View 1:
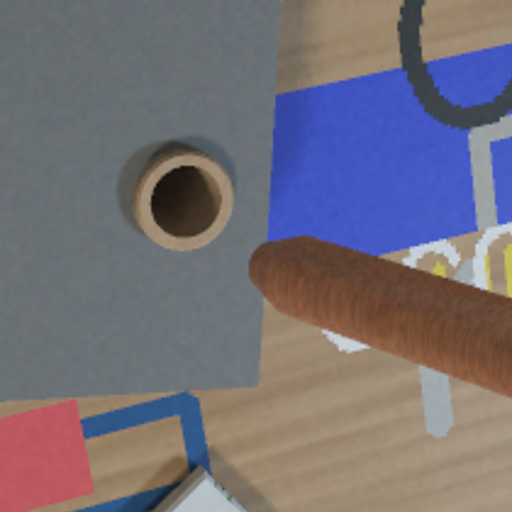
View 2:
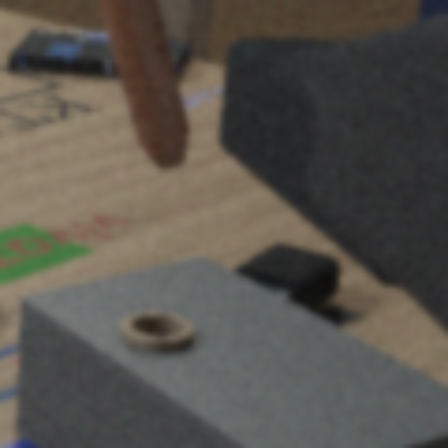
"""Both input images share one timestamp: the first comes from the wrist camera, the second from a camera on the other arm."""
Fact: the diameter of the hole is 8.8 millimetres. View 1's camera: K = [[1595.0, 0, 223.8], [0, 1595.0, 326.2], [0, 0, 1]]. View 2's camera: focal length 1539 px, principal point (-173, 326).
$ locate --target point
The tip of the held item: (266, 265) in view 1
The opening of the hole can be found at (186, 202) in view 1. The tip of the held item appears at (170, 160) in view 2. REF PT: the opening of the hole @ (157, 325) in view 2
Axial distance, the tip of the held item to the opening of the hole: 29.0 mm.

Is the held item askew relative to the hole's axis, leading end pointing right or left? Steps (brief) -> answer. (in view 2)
Leading end at (170, 160)
20 mm back along its center line: (141, 51)
If it were straight, that would be at (180, 36)
The difference has a component of 37.6 px left
At about 6.71 px/mm, that's 37.6 / 6.71 = 5.6 mm
Its tail end leans asin(5.6 / 20) = 16° that way, so its leading end points right
Answer: Right
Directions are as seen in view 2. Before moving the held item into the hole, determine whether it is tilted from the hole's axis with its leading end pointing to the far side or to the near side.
Far side
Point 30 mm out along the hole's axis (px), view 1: (268, 267)
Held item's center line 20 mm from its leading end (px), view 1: (406, 312)
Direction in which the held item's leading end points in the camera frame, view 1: [-0.63, -0.25, 0.74]
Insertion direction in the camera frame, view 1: [-0.30, -0.29, 0.91]
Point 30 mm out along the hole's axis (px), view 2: (171, 154)
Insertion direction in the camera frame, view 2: [0.02, 0.91, 0.42]
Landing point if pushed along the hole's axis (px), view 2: (157, 326)
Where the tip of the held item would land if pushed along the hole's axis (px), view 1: (187, 202)
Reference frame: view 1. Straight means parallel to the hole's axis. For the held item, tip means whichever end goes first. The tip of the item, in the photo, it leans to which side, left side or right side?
left
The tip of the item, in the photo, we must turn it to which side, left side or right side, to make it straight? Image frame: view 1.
right
